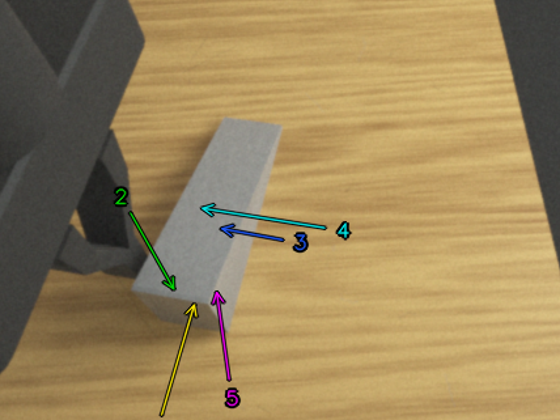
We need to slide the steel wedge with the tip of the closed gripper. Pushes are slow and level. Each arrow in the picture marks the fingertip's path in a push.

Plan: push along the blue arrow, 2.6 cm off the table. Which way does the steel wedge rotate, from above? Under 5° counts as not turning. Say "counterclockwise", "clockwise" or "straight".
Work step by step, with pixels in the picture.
The push goes from (282, 239) to (222, 228).
In the picture, it goes mostly left.
The center of mass is at (211, 234). Projected to the push's height, it's at (207, 225).
The push's line passes through the center of mass.
Pushing left, through the center of mass, slides it with almost no turn.
Answer: straight
